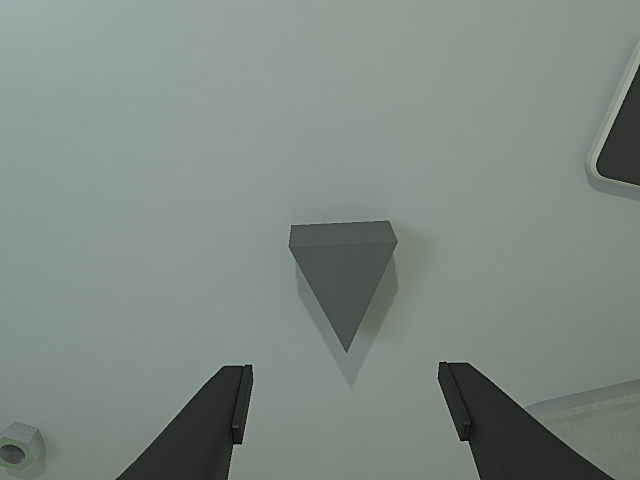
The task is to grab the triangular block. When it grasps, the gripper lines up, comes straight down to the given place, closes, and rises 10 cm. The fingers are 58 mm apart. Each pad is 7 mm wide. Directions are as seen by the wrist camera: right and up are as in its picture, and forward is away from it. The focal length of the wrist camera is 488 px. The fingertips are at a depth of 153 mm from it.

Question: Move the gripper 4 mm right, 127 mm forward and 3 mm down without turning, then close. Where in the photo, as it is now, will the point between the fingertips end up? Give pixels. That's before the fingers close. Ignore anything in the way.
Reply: [340, 316]

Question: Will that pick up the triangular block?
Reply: Yes.
